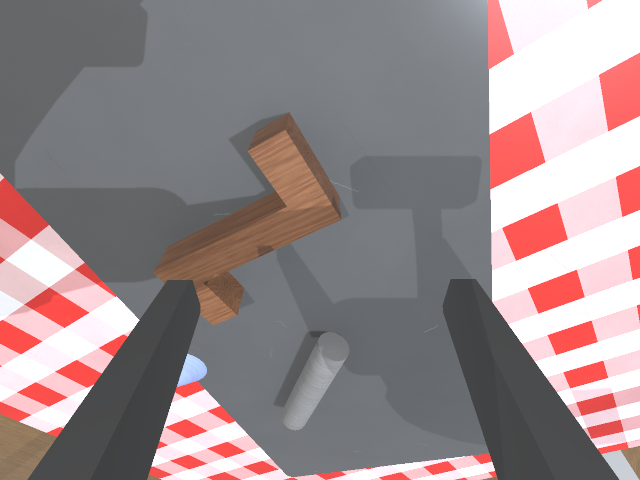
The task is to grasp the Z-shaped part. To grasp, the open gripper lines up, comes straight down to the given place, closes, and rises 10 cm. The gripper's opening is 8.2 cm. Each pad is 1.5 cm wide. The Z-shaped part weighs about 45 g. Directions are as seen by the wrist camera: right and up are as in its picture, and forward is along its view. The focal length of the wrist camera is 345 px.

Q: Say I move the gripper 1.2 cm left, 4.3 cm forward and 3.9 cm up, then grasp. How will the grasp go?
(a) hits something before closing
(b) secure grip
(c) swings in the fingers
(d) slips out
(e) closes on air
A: e

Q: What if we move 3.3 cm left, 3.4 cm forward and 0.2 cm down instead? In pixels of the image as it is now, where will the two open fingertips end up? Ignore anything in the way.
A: (149, 286) and (341, 286)

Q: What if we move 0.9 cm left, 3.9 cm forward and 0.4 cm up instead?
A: (207, 271) and (393, 270)
